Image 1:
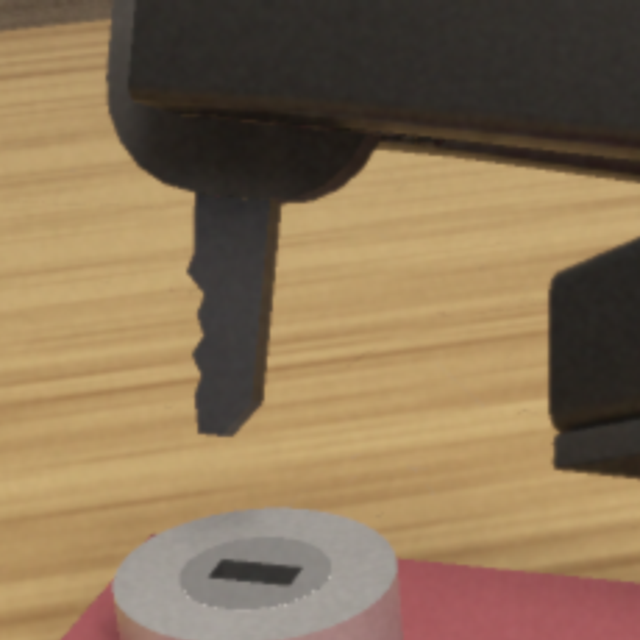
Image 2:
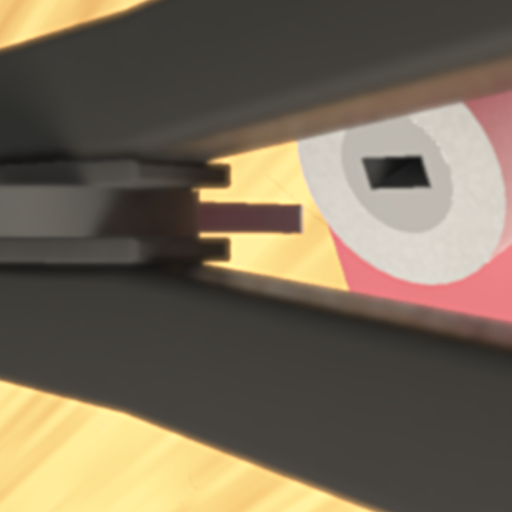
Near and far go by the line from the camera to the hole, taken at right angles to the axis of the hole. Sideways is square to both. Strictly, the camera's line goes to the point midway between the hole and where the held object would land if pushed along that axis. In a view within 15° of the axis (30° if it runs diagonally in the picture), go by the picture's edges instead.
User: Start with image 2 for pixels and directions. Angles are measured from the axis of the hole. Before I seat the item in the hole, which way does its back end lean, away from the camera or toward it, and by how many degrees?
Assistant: Toward the camera, by 12.8 degrees.
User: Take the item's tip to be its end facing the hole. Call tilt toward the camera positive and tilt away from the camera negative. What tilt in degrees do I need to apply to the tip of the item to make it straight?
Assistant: +12.8°
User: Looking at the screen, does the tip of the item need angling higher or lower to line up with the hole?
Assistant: Higher
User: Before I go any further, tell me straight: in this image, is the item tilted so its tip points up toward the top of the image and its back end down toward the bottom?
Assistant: No
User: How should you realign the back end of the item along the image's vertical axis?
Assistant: Tilt it down
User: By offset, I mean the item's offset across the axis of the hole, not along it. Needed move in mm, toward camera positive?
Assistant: 1.9 mm
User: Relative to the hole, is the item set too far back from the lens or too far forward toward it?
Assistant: Too far back from the lens, 1.9 mm.
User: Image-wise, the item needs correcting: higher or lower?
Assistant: Lower
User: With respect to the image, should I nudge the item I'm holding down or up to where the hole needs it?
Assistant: down
